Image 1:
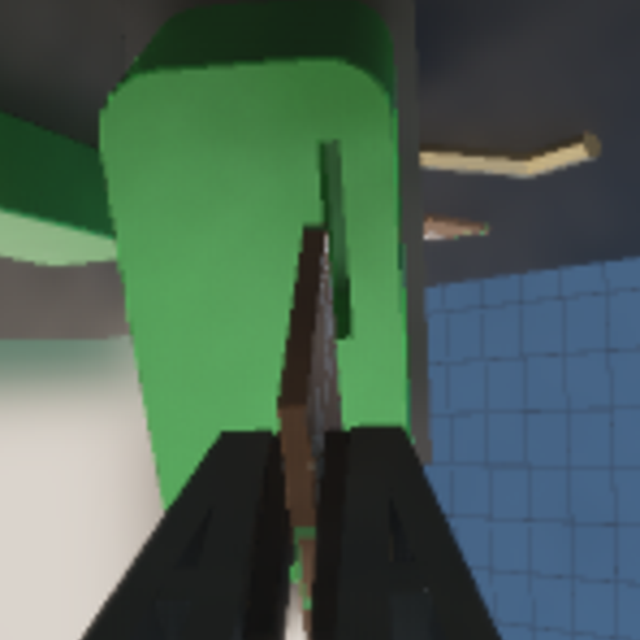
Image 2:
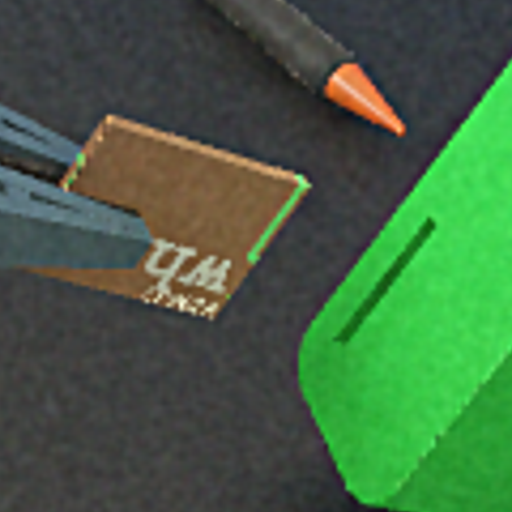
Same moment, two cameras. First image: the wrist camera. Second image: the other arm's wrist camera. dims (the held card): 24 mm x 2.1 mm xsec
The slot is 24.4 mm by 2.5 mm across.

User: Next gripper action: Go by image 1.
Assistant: It's lined up and straight, so guide it straight in.
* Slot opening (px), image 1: [335, 243]
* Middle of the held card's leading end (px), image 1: [325, 338]
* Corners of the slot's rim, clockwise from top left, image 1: [316, 141], [339, 140], [353, 338], [332, 339]
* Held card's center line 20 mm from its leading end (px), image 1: [314, 455]
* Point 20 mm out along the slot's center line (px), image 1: [327, 326]
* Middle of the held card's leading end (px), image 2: [260, 249]
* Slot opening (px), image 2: [384, 284]
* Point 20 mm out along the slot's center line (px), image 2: [274, 252]
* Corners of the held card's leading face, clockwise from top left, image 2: [306, 177], [311, 187], [214, 318], [210, 308]
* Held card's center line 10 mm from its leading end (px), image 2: [200, 232]
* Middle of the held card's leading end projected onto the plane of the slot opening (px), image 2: [384, 284]
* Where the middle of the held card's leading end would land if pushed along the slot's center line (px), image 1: [334, 243]
